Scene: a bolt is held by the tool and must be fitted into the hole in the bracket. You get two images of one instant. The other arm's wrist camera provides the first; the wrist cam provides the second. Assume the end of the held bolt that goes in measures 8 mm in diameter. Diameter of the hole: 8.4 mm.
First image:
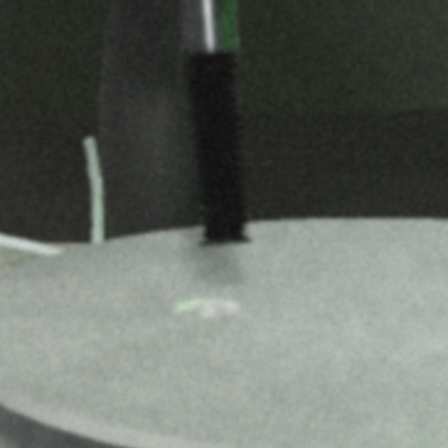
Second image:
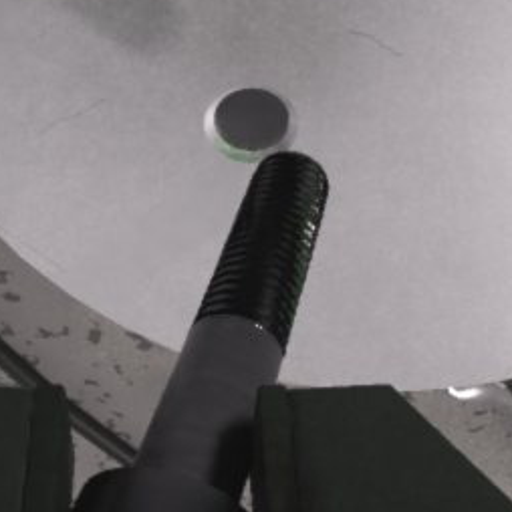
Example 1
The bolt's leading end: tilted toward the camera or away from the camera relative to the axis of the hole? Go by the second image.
away
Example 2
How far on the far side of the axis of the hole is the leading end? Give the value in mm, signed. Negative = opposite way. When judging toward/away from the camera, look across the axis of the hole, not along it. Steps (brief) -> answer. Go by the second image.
The second image: leading end at [291, 181], hole at [251, 125]
The first image: leading end at [225, 245], hole at [208, 307]
Let g be the gap along the axis, d the offset away from the second image's camera, and s the offset to the right in the second image
s ≈ 4.2 mm
In the second image it looks 5.7 mm out along the axis: 0.57 g + 0.82 d - 0.03 s = 5.7
In the first image it looks 8.4 mm out along the axis: 0.97 g - 0.16 d - 0.17 s = 8.4
Solving: g = 9.5 mm, d = 0.5 mm
=> 0.5
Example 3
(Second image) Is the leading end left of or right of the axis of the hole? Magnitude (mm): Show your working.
Leading end at [291, 181], hole at [251, 125]
Gap along the axis ≈ 9.5 mm
Pushed straight in, it lands at [289, 128]
Its miss has a component of 38.2 px right
Scale that way ≈ 9.1 px/mm
Offset = 38.2 / 9.1 = 4.2 mm
=> right, 4.2 mm
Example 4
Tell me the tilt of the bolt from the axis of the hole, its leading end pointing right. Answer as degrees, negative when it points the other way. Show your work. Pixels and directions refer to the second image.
Leading end at [291, 181]
30 mm back along its center line: [217, 398]
If it were straight, that would be at [296, 424]
The difference has a component of 79.8 px left
At about 13.48 px/mm, that's 79.8 / 13.48 = 5.9 mm
Its back end leans asin(5.9 / 30) = 11° that way, so its leading end points right
=> 11
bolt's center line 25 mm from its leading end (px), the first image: [210, 51]
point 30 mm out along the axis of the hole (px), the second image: [244, 329]
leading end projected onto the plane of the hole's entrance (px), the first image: [225, 314]
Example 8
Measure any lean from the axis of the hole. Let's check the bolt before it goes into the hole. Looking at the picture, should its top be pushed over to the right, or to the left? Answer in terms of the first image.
Right
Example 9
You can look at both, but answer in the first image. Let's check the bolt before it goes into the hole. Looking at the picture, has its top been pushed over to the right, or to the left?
Left
